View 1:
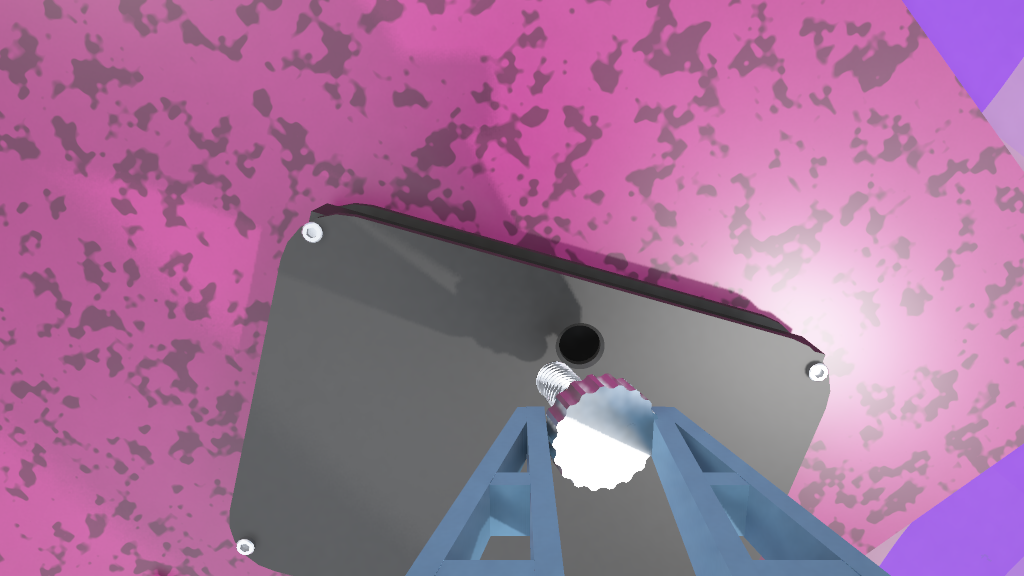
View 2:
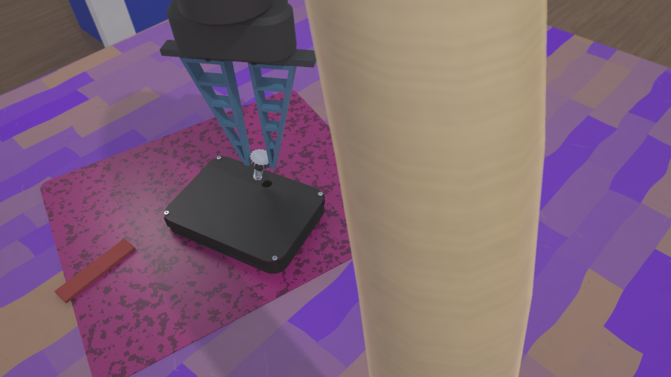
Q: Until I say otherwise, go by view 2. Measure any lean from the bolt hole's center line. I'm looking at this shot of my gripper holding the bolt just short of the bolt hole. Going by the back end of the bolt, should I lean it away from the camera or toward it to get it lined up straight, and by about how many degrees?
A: Away from the camera, 7°
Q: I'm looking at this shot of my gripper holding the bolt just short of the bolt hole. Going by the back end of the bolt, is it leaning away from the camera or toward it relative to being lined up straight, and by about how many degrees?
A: Toward the camera, 7°
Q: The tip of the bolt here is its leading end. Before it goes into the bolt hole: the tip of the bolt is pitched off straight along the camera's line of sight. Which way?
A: Away from the lens
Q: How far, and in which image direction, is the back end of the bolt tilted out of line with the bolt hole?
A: 14° to the right
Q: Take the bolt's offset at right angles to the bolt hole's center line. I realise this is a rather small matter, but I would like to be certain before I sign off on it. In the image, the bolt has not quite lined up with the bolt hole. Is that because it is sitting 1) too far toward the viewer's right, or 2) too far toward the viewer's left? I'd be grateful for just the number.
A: 2
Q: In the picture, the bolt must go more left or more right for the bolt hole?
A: More right
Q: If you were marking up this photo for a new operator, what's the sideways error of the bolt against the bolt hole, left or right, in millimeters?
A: Left, 7.1 mm
